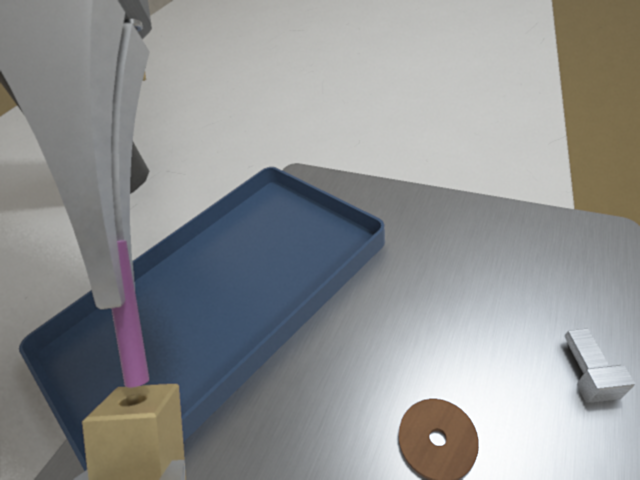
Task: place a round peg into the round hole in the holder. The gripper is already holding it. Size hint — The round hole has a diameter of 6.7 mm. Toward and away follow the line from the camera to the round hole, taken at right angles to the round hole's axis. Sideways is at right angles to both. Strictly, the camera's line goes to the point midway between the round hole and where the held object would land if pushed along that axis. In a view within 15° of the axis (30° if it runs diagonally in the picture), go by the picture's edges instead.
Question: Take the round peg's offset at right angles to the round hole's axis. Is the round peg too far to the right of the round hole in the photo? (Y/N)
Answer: Y
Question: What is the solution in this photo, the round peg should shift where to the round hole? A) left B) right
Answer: A
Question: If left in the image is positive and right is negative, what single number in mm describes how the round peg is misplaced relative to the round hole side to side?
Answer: -1.4 mm
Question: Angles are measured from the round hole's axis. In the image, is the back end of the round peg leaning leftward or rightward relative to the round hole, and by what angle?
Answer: Leftward, 4°
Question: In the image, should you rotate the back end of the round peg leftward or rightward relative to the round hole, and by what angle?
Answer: Rightward, 4°
